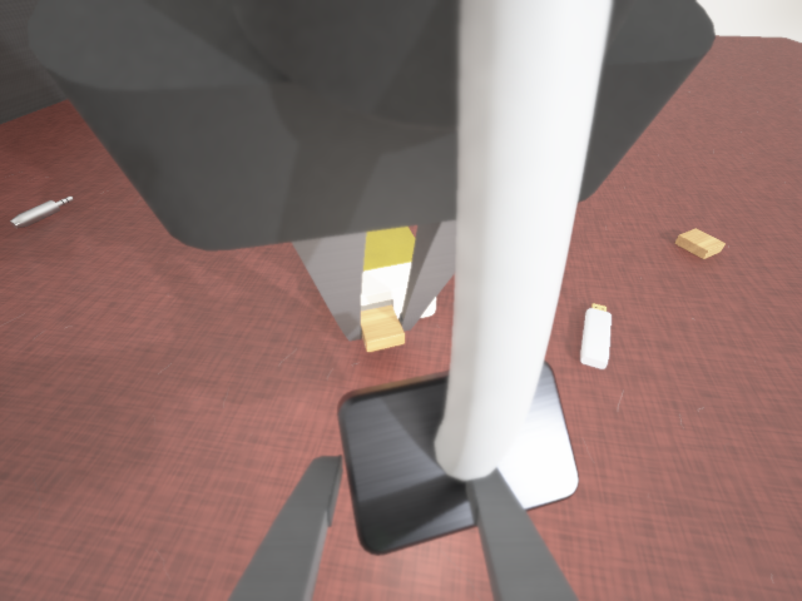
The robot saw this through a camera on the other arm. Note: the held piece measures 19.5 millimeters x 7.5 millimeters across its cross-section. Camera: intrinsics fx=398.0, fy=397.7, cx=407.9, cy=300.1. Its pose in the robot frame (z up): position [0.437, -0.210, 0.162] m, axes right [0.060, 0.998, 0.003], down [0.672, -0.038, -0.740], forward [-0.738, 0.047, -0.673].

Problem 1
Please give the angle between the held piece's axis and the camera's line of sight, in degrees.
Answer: 45 degrees
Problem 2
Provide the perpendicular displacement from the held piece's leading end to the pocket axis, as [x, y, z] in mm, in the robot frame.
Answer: [-0.3, 1.3, 0.1]
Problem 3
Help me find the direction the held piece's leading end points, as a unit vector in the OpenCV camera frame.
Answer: [-0.31, -0.64, 0.70]
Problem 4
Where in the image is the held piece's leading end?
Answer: [374, 313]
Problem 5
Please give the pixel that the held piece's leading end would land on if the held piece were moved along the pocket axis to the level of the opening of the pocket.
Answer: [373, 309]
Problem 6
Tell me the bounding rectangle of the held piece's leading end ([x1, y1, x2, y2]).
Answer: [356, 304, 392, 322]
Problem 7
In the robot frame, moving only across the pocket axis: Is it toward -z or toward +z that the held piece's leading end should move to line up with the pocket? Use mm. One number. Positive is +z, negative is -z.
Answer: 0.1
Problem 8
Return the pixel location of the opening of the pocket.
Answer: [375, 308]
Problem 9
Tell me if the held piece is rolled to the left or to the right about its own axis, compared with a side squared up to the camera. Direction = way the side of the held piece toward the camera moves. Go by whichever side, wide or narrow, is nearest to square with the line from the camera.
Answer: right
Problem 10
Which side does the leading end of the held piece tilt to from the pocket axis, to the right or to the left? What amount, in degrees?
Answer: 0 degrees
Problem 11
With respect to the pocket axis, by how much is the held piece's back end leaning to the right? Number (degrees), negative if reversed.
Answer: 0
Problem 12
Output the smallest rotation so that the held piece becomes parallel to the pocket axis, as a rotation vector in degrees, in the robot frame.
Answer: [0, 0, 0]
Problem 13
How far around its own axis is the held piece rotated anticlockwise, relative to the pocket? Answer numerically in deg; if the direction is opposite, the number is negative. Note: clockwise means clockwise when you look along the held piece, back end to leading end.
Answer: 0
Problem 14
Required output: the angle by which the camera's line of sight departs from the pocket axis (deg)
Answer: 45 degrees
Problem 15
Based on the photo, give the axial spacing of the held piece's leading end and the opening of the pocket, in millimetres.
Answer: 3.3 mm
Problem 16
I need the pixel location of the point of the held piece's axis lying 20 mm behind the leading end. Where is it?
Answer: [384, 340]
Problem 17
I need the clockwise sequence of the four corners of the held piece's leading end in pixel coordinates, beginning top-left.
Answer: [356, 312], [392, 304], [392, 314], [357, 322]
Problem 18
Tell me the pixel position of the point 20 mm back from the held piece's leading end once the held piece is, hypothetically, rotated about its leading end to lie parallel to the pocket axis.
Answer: [384, 340]
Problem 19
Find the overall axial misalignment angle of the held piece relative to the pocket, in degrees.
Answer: 0 degrees
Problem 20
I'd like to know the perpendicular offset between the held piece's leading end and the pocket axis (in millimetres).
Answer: 1.3 mm
